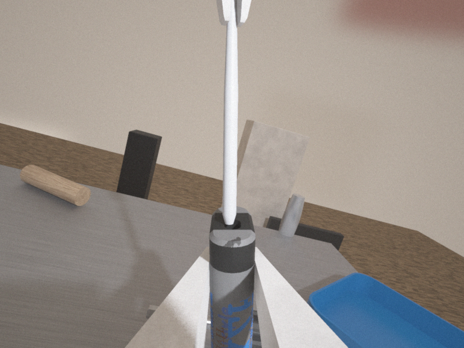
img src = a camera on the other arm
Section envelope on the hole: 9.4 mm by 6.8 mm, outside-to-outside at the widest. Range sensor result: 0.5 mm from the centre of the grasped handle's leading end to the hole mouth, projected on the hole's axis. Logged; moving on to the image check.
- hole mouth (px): [232, 224]
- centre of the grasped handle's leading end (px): [229, 223]
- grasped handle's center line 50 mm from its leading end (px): [230, 96]
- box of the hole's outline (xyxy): [224, 219, 241, 229]
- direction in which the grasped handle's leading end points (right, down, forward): [-0.01, 1.00, 0.09]
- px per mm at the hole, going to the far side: 1.1
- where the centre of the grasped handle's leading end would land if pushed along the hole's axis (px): [229, 224]
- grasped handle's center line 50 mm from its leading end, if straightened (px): [229, 93]
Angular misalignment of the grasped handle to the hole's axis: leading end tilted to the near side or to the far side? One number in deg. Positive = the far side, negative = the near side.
-9.4
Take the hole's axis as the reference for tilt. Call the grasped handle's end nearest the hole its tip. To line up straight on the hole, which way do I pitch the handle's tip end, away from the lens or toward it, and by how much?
Away from the lens, 9.4°
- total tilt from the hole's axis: 9.4°
